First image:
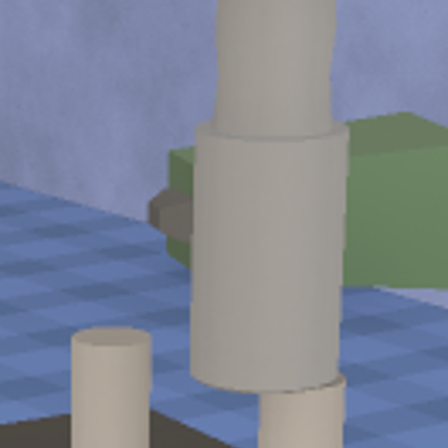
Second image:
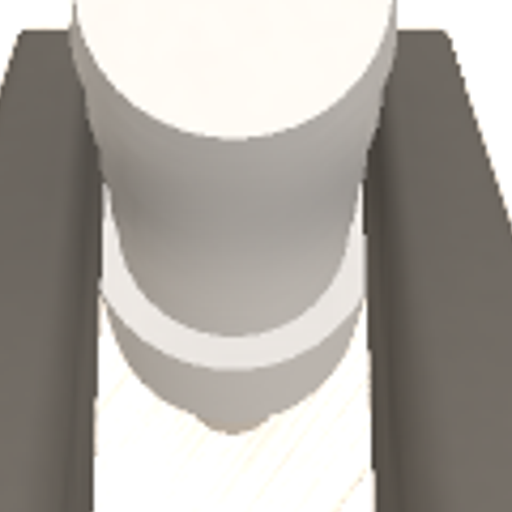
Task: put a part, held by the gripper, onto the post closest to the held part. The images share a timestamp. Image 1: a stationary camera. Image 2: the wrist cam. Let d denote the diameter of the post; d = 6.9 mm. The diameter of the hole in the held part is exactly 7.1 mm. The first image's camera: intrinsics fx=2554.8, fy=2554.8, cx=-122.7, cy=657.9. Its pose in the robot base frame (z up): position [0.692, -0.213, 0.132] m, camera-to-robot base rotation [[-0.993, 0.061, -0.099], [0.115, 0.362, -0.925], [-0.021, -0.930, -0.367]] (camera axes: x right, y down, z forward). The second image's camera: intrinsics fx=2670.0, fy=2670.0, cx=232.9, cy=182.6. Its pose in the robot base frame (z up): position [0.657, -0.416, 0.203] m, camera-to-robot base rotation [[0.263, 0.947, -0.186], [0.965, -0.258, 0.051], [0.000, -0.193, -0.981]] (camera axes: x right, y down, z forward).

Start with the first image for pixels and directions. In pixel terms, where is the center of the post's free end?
[303, 377]
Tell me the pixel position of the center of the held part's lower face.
[263, 375]
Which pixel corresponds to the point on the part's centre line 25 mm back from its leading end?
[274, 65]
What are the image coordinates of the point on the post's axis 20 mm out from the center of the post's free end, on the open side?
[313, 131]
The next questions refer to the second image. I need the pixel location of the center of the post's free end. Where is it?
[232, 230]
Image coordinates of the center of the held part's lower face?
[233, 296]
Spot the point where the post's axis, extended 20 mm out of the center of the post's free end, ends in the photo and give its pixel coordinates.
[232, 144]
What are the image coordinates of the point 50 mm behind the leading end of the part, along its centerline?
[233, 40]
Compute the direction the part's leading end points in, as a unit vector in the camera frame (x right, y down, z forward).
[0.00, 0.19, 0.98]
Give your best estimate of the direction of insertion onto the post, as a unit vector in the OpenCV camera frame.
[0.00, 0.19, 0.98]
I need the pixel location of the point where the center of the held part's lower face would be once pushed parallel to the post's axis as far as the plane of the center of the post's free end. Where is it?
[233, 297]
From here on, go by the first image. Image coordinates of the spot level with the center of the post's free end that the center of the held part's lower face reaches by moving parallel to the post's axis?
[263, 376]
